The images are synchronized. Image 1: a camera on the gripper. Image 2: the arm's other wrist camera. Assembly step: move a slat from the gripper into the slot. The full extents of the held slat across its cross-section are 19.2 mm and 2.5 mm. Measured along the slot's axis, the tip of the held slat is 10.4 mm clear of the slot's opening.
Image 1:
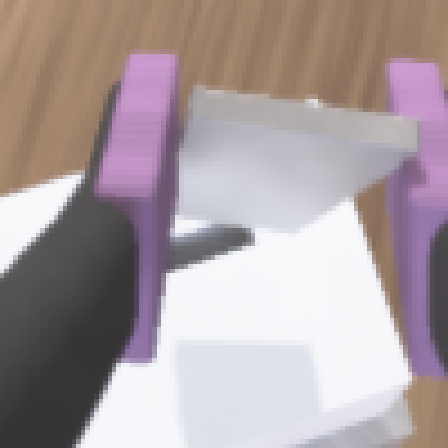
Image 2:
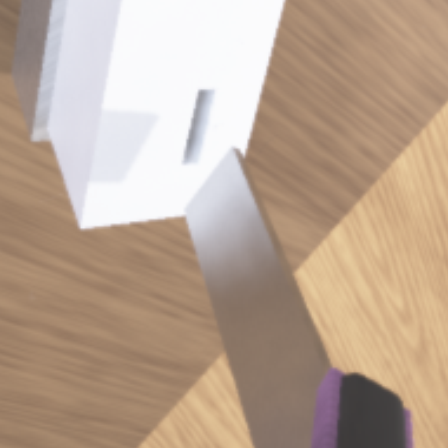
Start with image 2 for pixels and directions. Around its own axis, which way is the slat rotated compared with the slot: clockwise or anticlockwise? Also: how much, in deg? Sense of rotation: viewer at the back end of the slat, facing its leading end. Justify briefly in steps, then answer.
Across its leading end, its midline runs from [187, 209] to [235, 146]
Matched to the slot, that would run from [203, 211] to [220, 143]
So it's rolled about 24° clockwise
Answer: Clockwise, 24°

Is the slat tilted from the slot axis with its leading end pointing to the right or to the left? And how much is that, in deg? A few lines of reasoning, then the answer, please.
Leading end at [211, 178]
50 mm back along its center line: [276, 360]
If it were straight, that would be at [309, 349]
The difference has a component of 34.4 px to the left
At about 5.88 px/mm, that's 34.4 / 5.88 = 5.9 mm
Its back end leans asin(5.9 / 50) = 7° that way, so its leading end points to the right
Answer: Right, 7°

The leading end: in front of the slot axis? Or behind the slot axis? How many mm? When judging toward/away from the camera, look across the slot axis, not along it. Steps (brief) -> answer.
Leading end at [211, 178], slot at [198, 128]
Gap along the axis ≈ 10.4 mm
Pushed straight in, it lands at [196, 151]
Its miss has a component of 18.7 px away from the viewer
Scale that way ≈ 3.14 px/mm
Offset = 18.7 / 3.14 = 6.0 mm
Answer: Behind, 6.0 mm

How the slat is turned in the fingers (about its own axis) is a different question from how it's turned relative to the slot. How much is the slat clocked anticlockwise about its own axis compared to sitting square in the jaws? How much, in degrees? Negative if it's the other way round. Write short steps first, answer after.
Across its leading end, its midline runs from [187, 209] to [235, 146]
Square in the fingers, that would run from [190, 210] to [232, 145]
So it's rolled about 5° clockwise
Answer: -5

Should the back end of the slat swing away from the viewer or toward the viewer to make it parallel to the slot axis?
Away

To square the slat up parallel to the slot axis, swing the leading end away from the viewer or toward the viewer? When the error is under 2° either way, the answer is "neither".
Toward
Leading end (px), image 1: [226, 214]
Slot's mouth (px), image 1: [183, 251]
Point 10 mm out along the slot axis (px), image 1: [182, 237]
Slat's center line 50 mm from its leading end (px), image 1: [257, 177]
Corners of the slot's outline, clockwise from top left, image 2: [198, 90], [215, 89], [198, 164], [181, 166]
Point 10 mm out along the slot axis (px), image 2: [213, 153]
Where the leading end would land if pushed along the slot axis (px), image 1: [226, 230]
